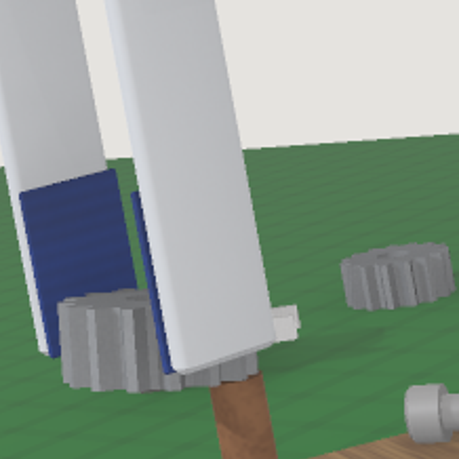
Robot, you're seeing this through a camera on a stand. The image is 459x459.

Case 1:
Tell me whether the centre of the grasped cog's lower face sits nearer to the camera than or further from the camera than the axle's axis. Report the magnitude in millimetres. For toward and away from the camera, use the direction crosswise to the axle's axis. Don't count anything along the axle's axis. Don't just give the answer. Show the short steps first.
Bottom at [160, 376], axle at [234, 376]
Gap along the axis ≈ 3.2 mm
Pushed straight on, it lands at [163, 394]
Its miss has a component of 6.3 px nearer to the camera
Scale that way ≈ 1.38 px/mm
Offset = 6.3 / 1.38 = 4.6 mm
So: nearer, 4.6 mm
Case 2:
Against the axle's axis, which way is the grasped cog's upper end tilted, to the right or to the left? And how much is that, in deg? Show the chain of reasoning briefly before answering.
Bottom at [160, 376]
10 mm back along its center line: [156, 315]
If it were straight, that would be at [149, 316]
The difference has a component of 6.9 px to the right
At about 6.09 px/mm, that's 6.9 / 6.09 = 1.1 mm
Its upper end leans asin(1.1 / 10) = 6° that way, so its bottom points to the left
So: right, 6 deg
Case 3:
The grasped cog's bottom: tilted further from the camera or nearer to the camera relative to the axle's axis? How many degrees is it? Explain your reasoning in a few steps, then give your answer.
If it were straight, the grasped cog would be seen about 77° from end-on
It's seen about 81° from end-on
Its upper end leans 81 - 77 = 4° further from the camera, so its bottom points nearer to the camera
So: nearer, 4 deg
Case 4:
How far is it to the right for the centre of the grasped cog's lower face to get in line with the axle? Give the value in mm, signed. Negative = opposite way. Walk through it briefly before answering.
Bottom at [160, 376], axle at [234, 376]
Gap along the axis ≈ 3.2 mm
Pushed straight on, it lands at [163, 394]
Its miss has a component of 73.1 px to the left
Scale that way ≈ 6.06 px/mm
Offset = 73.1 / 6.06 = 12.1 mm
So: 12.1
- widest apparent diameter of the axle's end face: 55 px
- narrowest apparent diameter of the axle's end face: 12 px
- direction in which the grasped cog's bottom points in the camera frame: [0.07, 1.00, -0.01]
